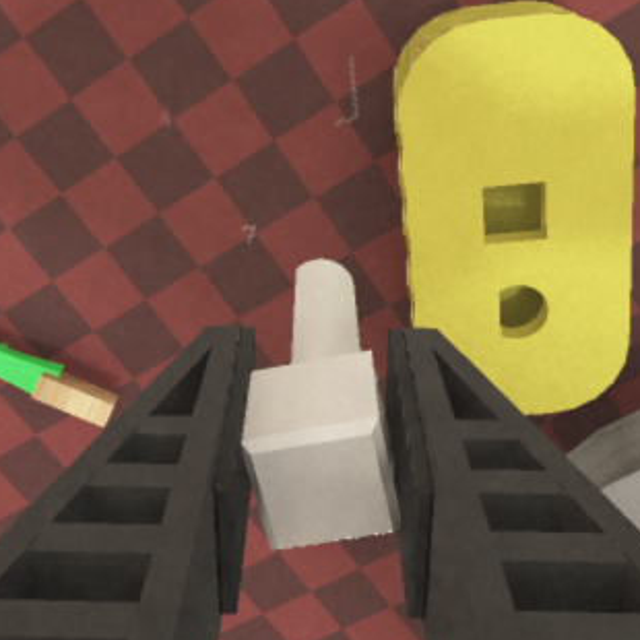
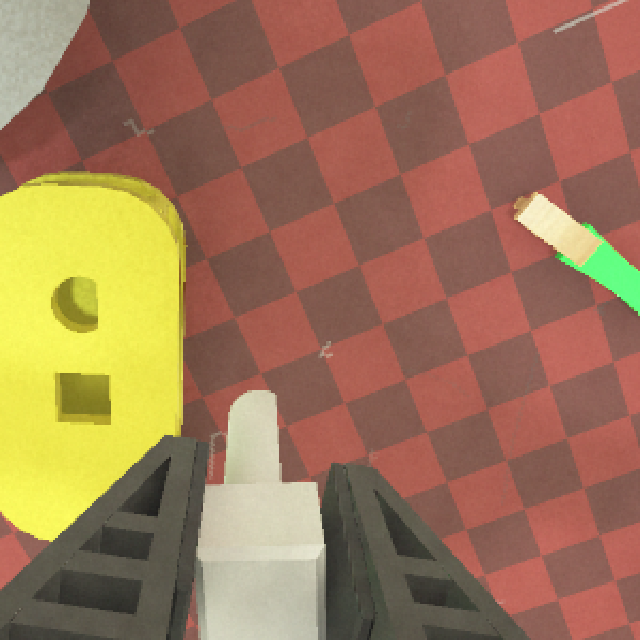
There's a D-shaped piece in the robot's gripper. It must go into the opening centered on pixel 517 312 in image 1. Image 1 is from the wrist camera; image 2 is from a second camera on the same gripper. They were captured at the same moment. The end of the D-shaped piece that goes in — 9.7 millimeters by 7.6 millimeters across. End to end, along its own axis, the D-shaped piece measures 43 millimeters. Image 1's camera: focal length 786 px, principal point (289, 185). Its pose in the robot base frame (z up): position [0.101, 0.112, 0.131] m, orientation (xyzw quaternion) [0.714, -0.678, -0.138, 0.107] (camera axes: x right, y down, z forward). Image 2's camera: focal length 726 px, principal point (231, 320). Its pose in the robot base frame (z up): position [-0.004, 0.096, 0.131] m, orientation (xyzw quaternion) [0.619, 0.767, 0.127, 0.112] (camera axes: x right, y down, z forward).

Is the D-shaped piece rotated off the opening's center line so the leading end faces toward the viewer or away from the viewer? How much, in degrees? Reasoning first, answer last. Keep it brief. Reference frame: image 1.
If it were straight, the D-shaped piece would be seen about 27° from end-on
It's seen about 27° from end-on
Its rear end leans 27 - 27 = 0°
Answer: 0°
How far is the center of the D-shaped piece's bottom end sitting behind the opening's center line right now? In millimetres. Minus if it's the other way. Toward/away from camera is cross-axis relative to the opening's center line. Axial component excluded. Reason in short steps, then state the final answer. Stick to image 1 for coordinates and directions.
Image 1: leading end at (320, 287), opening at (517, 312)
Image 2: leading end at (259, 415), opening at (80, 305)
Let g be the gap along the axis, d the offset away from image 1's camera, and s the offset to the right in image 1
s ≈ -28.7 mm
In image 1 it looks -13.6 mm out along the axis: 0.52 g + 0.84 d + 0.17 s = -13.6
In image 2 it looks -0.5 mm out along the axis: 0.38 g - 0.71 d + 0.6 s = -0.5
Solving: g = 11.4 mm, d = -17.4 mm
Answer: -17.4
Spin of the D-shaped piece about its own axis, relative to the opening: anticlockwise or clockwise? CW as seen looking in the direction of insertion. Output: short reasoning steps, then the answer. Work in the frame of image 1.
Across its leading end, its midline runs from (300, 291) to (341, 283)
Matched to the opening, that would run from (299, 289) to (342, 285)
So it's rolled about 6° anticlockwise
Answer: anticlockwise
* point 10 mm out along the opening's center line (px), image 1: (532, 344)
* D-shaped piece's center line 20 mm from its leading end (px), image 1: (321, 361)
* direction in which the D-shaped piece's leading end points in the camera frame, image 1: [0.03, -0.34, 0.94]
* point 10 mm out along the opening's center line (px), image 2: (67, 325)
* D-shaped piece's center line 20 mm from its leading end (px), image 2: (260, 484)
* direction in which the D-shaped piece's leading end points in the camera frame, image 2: [0.03, -0.34, 0.94]
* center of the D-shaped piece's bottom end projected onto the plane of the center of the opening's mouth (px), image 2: (258, 385)
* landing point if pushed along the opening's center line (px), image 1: (321, 254)
